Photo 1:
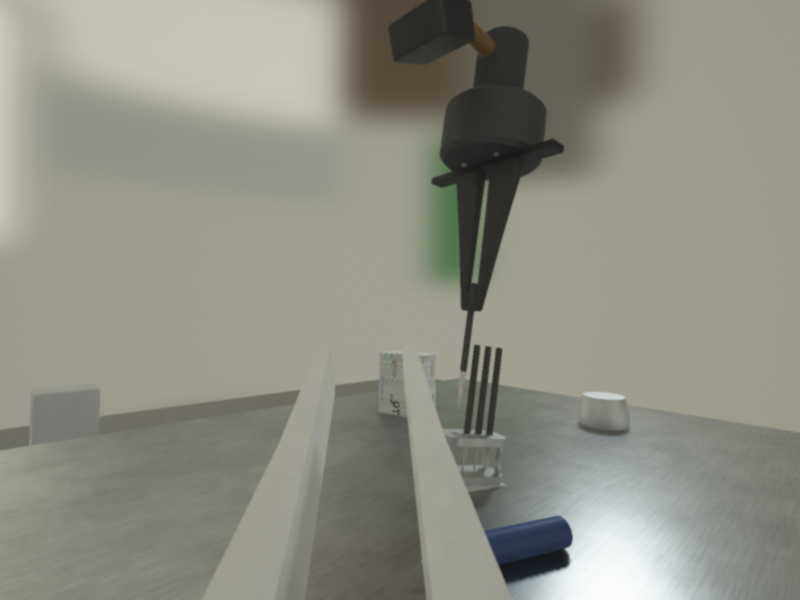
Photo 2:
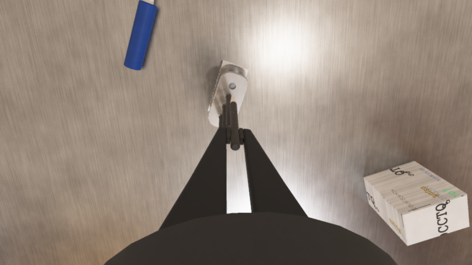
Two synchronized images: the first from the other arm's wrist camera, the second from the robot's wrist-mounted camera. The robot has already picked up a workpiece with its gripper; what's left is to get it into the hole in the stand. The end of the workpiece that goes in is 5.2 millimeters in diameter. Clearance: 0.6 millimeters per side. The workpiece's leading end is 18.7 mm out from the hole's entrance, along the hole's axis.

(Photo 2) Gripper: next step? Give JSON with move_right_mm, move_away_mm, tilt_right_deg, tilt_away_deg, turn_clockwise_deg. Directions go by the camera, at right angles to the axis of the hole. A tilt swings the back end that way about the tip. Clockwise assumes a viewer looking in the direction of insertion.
{"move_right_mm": 0.0, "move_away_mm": -0.5, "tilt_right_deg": 0, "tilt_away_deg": 0, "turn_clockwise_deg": 0}
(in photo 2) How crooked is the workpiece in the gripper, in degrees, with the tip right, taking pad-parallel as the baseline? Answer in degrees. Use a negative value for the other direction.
0.4
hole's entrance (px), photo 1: (455, 433)
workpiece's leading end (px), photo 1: (458, 408)
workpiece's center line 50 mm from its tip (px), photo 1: (466, 343)
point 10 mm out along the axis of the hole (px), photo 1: (456, 420)
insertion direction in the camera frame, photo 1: [-0.13, 0.99, -0.07]
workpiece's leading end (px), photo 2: (232, 93)
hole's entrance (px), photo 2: (232, 86)
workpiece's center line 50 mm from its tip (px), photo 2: (233, 115)
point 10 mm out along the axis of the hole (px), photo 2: (232, 89)
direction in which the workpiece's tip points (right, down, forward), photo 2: [-0.02, -0.42, 0.91]
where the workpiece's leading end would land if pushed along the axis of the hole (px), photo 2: (232, 86)
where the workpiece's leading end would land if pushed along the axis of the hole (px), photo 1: (455, 433)
